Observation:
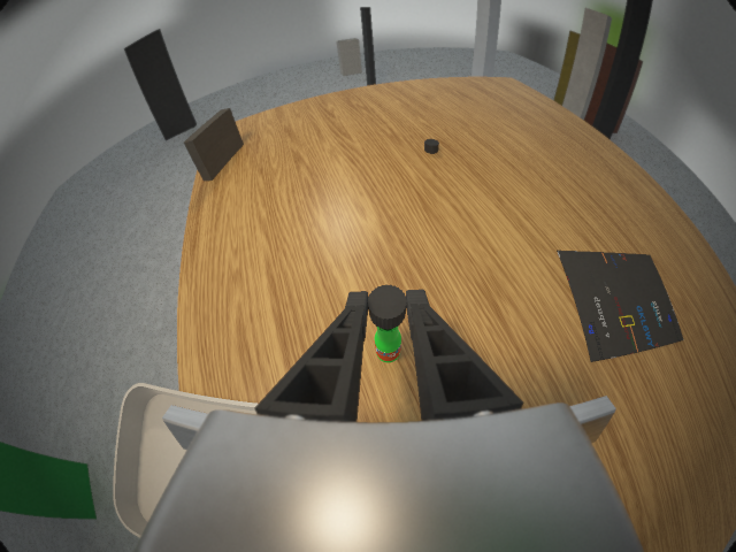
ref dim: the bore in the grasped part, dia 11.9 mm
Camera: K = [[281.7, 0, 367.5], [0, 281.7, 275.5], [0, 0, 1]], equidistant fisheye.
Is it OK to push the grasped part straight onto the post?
Yes. It's lined up and straight, so slide it straight on.
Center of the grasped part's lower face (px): (387, 312)
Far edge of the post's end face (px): (387, 311)
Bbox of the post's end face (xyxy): [376, 311, 398, 332]
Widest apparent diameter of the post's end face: 22 px
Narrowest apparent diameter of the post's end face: 20 px
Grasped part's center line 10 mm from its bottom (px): (387, 302)
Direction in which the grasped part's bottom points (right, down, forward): [0.07, 0.55, 0.83]
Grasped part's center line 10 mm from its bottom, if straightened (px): (387, 302)
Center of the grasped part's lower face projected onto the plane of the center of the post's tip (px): (387, 322)
